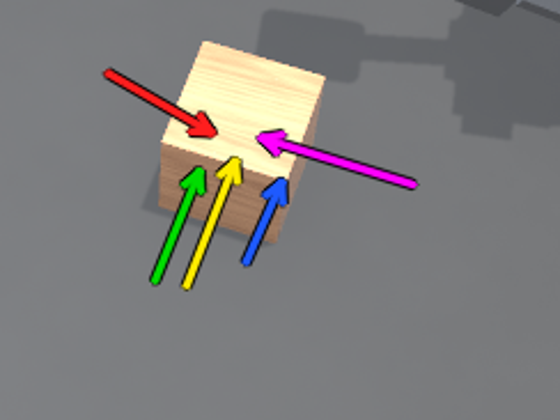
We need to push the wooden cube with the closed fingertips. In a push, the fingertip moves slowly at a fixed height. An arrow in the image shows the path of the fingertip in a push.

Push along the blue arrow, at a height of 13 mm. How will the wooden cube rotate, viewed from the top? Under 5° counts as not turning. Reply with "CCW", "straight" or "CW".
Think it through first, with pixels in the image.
The push goes from (246, 262) to (281, 182).
In the image, it goes mostly up.
The center of mass is at (240, 143). Projected to the push's height, it's at (238, 159).
The push's line passes right of the center of mass.
Pushing up, right of the center of mass, turns it counterclockwise.
Answer: CCW
